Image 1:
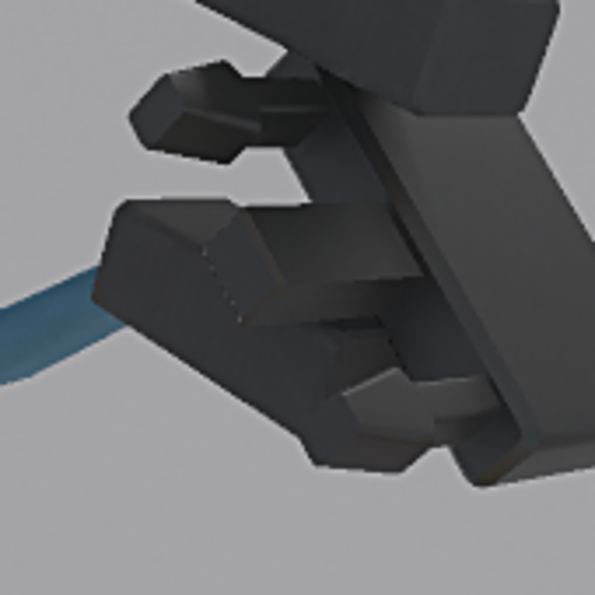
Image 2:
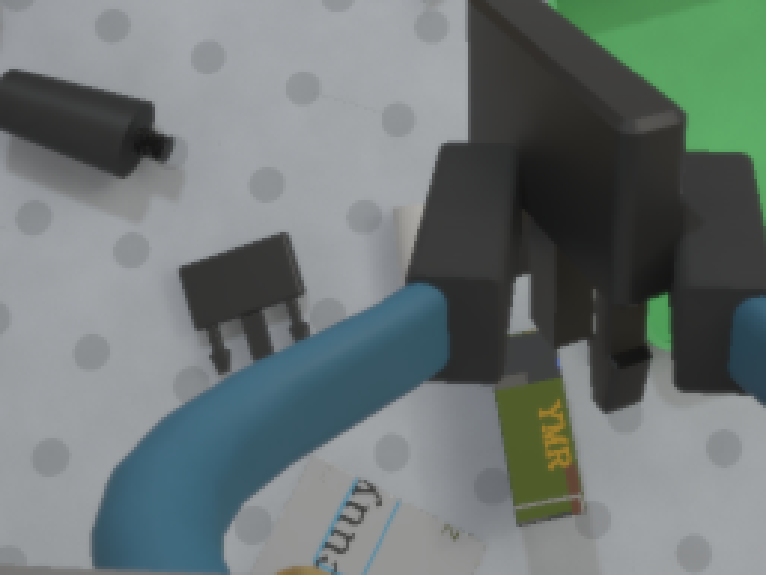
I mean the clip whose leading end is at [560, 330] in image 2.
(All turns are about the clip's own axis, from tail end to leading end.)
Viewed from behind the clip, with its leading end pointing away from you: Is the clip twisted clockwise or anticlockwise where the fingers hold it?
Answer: Anticlockwise

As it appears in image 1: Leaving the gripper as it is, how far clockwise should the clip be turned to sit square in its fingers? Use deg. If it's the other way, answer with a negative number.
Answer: -30

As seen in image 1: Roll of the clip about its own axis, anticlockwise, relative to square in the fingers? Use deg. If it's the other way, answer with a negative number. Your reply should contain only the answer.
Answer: -30
